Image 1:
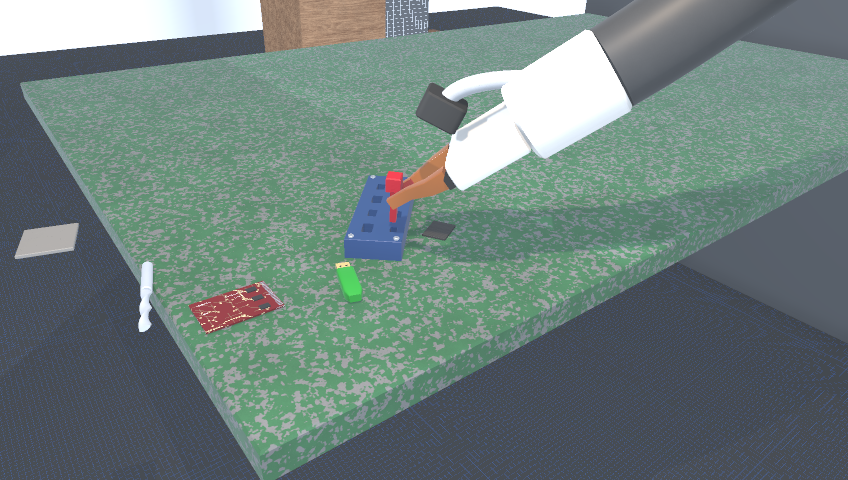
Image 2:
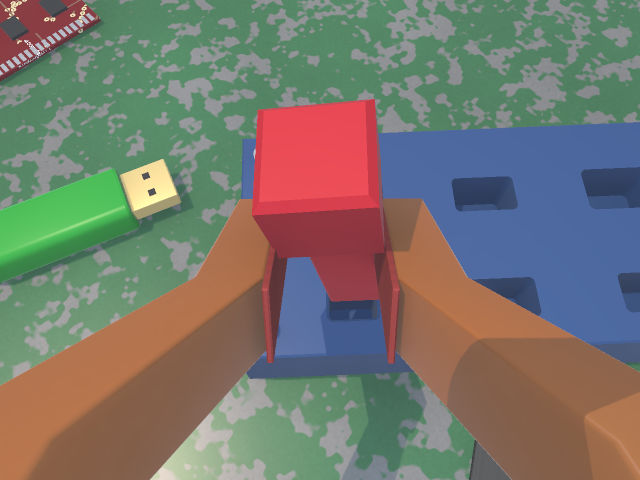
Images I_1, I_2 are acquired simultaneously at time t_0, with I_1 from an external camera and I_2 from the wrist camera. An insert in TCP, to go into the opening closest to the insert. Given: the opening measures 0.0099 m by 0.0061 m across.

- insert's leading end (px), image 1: [393, 219]
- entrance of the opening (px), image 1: [393, 229]
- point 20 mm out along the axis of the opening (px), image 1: [393, 210]
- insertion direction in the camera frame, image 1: [-0.02, 0.87, 0.49]
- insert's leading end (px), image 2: [355, 285]
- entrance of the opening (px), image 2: [352, 304]
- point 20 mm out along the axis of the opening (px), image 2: [357, 266]
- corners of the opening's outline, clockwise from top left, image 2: [328, 291], [375, 289], [378, 317], [329, 319]
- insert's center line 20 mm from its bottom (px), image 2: [343, 246]
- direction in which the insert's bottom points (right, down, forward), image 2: [0.15, 0.38, 0.91]
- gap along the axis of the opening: 10.5 mm
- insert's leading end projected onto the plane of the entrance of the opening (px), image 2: [353, 303]
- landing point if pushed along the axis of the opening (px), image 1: [393, 229]
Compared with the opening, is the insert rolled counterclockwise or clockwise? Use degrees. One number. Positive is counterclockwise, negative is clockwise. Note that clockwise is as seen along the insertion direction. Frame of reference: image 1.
-2.6
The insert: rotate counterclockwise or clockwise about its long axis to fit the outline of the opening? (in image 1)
counterclockwise
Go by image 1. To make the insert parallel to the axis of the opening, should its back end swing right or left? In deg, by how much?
1.4° left
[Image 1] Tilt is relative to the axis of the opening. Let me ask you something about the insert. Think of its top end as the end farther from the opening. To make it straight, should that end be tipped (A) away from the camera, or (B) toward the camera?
A
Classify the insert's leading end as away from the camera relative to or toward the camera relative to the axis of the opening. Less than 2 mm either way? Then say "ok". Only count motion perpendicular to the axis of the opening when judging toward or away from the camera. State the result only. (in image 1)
ok
